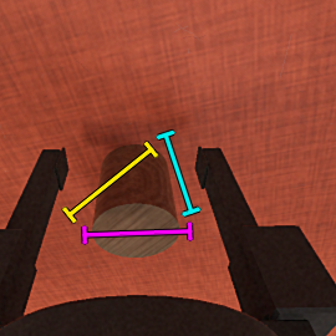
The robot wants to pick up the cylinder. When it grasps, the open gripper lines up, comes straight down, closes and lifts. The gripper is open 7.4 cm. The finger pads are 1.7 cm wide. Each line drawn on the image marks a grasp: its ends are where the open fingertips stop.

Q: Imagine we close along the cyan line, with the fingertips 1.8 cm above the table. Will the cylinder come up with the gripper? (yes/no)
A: no
